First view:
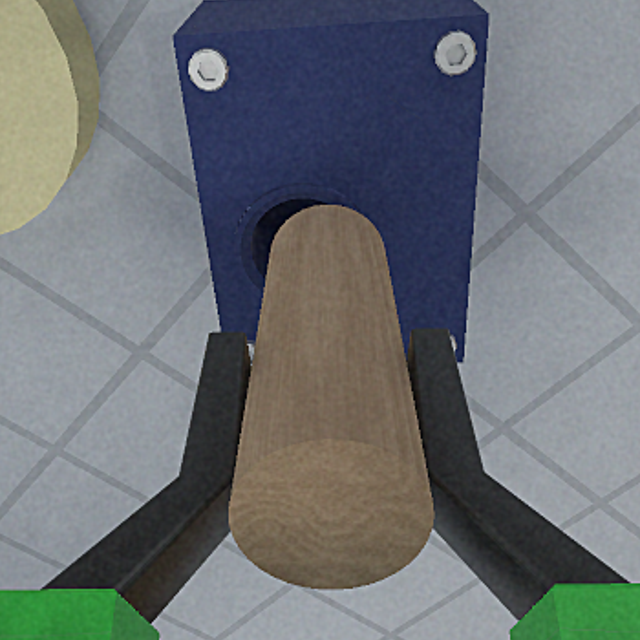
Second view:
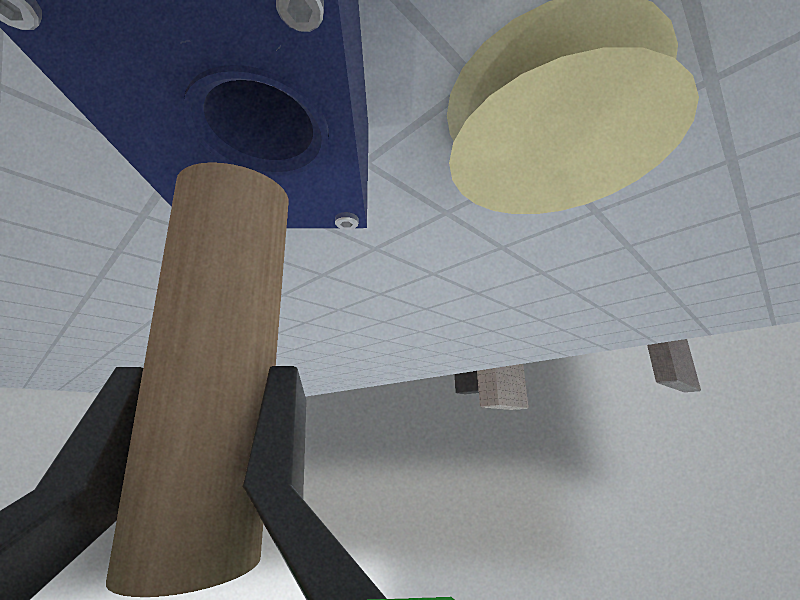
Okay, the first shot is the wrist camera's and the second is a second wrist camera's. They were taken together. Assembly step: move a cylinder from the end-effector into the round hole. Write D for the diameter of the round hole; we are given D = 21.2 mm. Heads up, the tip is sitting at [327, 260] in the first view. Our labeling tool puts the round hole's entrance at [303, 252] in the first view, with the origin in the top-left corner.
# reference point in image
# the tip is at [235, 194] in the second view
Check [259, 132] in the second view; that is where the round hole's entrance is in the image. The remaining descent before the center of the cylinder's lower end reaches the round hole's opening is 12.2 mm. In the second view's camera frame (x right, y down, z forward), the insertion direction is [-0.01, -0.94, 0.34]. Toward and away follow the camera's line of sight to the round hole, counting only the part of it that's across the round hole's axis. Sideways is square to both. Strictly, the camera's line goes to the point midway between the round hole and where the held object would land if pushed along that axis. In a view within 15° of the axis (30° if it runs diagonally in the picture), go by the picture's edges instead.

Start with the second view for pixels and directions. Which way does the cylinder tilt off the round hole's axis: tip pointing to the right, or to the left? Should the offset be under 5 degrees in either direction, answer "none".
none
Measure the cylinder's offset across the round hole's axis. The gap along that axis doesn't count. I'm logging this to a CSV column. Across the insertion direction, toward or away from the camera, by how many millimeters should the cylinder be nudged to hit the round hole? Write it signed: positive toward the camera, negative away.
5.8
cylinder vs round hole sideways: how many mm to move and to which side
2.8 mm, right
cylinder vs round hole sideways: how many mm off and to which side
2.8 mm, left
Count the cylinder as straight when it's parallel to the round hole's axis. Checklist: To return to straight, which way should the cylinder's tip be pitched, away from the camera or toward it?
The tip should be pitched 3.0° away from the camera.
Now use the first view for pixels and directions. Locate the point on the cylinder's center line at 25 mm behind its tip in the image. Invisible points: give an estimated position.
[328, 327]
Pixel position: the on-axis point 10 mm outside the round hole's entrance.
[302, 276]
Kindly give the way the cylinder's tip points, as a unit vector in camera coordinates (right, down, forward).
[0.02, -0.53, 0.85]
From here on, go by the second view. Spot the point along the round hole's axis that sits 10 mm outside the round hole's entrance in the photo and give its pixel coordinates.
[253, 172]
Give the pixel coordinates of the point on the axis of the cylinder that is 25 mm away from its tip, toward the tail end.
[220, 313]
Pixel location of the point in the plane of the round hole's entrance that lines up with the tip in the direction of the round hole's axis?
[242, 146]
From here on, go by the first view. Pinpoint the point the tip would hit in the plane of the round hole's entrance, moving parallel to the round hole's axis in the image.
[327, 232]
